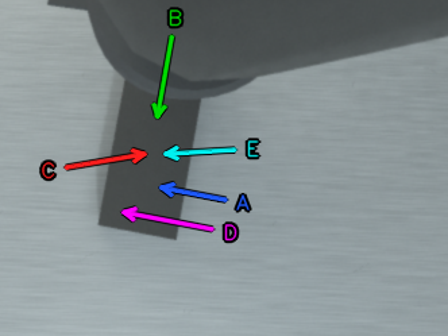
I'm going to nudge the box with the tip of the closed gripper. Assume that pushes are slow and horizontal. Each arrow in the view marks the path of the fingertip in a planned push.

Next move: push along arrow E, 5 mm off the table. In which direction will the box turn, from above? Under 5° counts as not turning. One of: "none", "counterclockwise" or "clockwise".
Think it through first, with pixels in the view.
The push goes from [234, 149] to [166, 153].
In the view, it goes mostly left.
The center of mass is at [150, 155].
The push's line passes through the center of mass.
Pushing left, through the center of mass, slides it with almost no turn.
Answer: none
